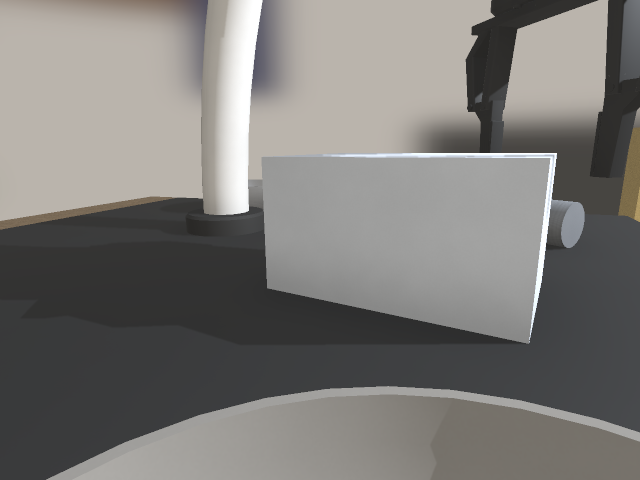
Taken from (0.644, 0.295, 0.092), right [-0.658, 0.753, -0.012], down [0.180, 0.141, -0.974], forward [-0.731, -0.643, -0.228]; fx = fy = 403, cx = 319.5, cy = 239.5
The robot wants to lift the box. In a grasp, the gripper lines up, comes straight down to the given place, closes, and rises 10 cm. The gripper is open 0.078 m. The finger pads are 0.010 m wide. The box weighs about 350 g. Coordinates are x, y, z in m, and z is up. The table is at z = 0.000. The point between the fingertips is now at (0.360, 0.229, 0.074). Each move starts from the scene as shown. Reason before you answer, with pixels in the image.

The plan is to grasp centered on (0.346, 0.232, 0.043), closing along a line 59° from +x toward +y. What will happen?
Open fingertips: (501, 209) and (598, 228)
Their height above the table: 0.043 m
Way in: clear.
The fingers overlap it by 0.043 m from their tips.
They meet a corner or a slope.
That's too steep for friction to hold.
Answer: It slips out as the fingers close.

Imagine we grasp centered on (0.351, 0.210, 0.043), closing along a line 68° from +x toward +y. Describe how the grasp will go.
Open fingertips: (463, 209) and (561, 226)
Their height above the table: 0.043 m
Way in: clear.
The fingers overlap it by 0.043 m from their tips.
They meet a corner or a slope.
That's too steep for friction to hold.
Answer: It slips out as the fingers close.
